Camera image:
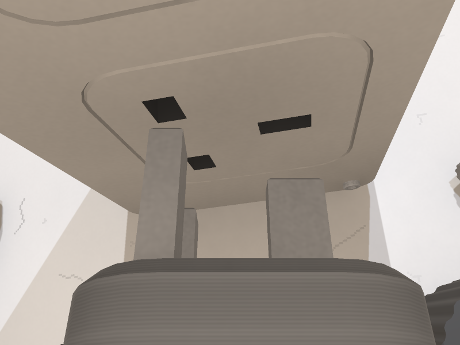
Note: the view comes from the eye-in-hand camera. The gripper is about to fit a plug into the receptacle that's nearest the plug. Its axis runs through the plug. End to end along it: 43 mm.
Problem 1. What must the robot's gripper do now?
Tilt the plug's tail end 4.2° to the right and 10.6° away from the viewer, pivoting on its tip. Twist it 10.7° anticlockwise, as seen from its tail end. Move the plug 4.9 mm away from the viewer. Then guide it straight in.
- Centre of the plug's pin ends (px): (242, 183)
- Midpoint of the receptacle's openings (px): (240, 131)
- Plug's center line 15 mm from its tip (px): (244, 283)
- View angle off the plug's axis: 60.9°
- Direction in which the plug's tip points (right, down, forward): [0.00, -0.86, 0.51]
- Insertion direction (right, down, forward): [-0.09, -0.93, 0.35]
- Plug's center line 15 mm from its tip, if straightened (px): (253, 287)
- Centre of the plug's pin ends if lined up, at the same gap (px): (246, 192)
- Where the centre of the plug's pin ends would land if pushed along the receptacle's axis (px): (236, 118)
